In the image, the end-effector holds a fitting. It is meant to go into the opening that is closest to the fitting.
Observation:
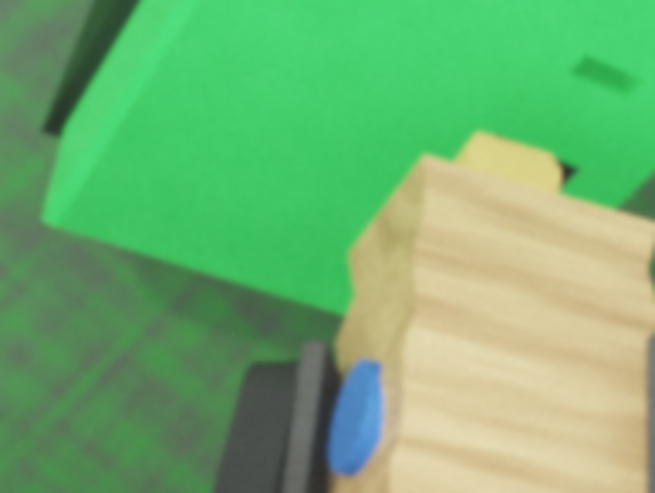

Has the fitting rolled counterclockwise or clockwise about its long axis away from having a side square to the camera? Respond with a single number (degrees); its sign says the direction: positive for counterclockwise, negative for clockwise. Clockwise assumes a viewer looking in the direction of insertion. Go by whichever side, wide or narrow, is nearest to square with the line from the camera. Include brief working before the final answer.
Across its leading end, its midline runs from (471, 140) to (544, 162)
Square to the camera, that would run from (467, 148) to (548, 153)
So it's rolled about 23° clockwise
Answer: -23

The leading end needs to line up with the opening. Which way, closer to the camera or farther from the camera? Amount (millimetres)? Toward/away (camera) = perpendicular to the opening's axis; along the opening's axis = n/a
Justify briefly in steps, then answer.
Leading end at (508, 151), opening at (526, 164)
Gap along the axis ≈ 2.2 mm
Pushed straight in, it lands at (507, 133)
Its miss has a component of 32.0 px closer to the camera
Scale that way ≈ 7.41 px/mm
Offset = 32.0 / 7.41 = 4.3 mm
Answer: farther, 4.3 mm

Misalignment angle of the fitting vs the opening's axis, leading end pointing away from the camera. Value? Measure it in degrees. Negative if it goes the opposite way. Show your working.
If it were straight, the fitting would be seen about 48° from end-on
It's seen about 55° from end-on
Its tail end leans 55 - 48 = 7° farther from the camera, so its leading end points closer to the camera
Answer: -7

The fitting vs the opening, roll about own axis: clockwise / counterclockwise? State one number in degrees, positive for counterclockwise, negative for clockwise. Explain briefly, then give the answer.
Across its leading end, its midline runs from (471, 140) to (544, 162)
Matched to the opening, that would run from (473, 137) to (542, 164)
So it's rolled about 6° counterclockwise
Answer: 6

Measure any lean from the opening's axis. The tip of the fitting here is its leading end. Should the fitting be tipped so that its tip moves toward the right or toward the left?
Its tip should move toward the left.

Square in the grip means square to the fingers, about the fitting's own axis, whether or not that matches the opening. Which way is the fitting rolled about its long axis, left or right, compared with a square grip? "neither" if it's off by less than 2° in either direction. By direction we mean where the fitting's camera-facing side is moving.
right

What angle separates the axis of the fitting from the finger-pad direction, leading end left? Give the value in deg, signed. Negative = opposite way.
0
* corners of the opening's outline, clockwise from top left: (494, 136), (578, 169), (556, 192), (473, 160)
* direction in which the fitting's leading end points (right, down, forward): [-0.02, -0.81, 0.58]
